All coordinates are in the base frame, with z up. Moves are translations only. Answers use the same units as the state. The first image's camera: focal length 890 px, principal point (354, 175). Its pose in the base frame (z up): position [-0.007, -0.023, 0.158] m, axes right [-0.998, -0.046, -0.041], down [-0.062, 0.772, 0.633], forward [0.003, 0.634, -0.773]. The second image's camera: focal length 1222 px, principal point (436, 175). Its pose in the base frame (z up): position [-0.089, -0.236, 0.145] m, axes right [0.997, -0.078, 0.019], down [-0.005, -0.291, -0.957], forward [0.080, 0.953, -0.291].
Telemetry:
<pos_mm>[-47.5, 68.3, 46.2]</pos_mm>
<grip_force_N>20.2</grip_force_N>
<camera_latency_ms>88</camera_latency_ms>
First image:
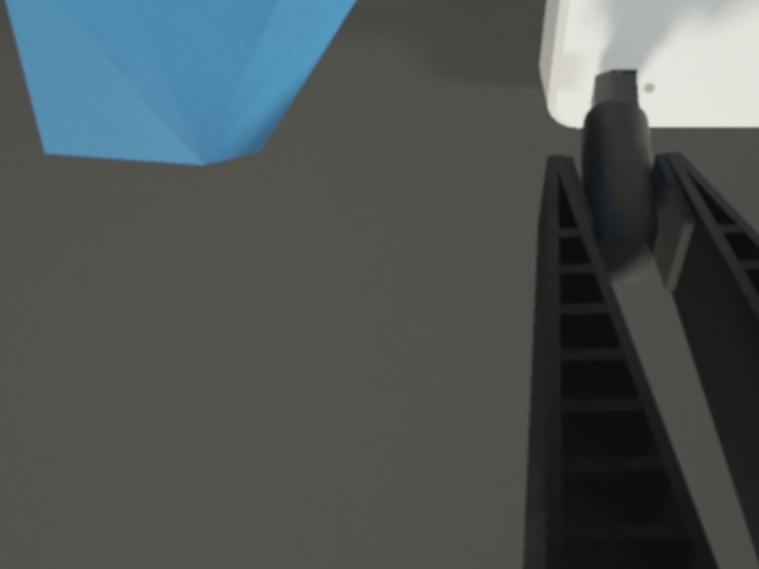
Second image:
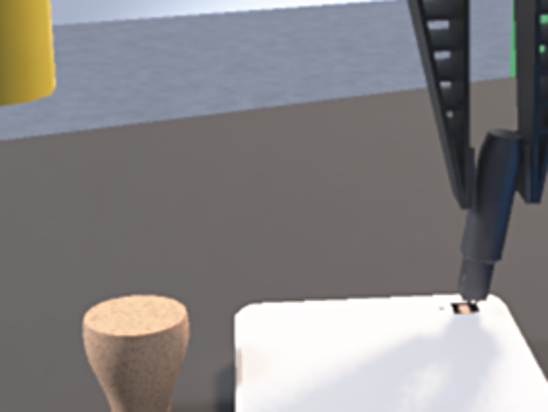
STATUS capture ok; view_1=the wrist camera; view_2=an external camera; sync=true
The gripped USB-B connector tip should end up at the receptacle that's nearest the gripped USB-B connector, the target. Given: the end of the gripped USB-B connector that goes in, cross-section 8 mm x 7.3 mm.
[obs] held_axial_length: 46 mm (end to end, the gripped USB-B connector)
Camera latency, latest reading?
88 ms
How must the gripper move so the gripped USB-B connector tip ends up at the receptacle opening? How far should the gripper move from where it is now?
[-1.5, 2.3, -4.2]
